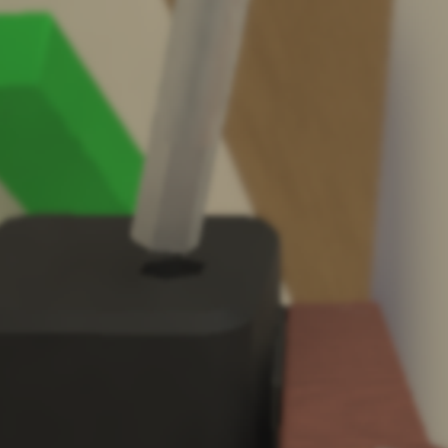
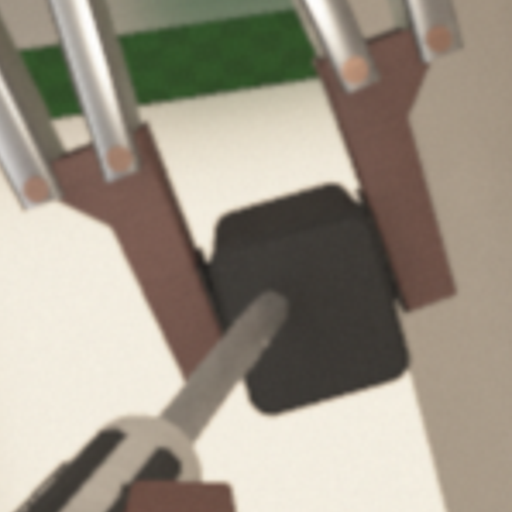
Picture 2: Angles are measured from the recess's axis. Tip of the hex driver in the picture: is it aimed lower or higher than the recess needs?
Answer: higher

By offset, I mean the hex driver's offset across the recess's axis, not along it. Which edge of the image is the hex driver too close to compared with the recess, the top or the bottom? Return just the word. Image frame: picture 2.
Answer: top

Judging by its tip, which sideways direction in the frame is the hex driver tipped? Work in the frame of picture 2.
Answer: Right

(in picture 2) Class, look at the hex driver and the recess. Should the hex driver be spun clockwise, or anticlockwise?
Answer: anticlockwise

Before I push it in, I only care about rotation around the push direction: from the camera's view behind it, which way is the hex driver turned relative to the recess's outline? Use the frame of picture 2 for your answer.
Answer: Clockwise

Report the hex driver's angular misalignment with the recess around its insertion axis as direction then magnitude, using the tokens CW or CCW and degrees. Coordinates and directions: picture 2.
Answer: CW 13
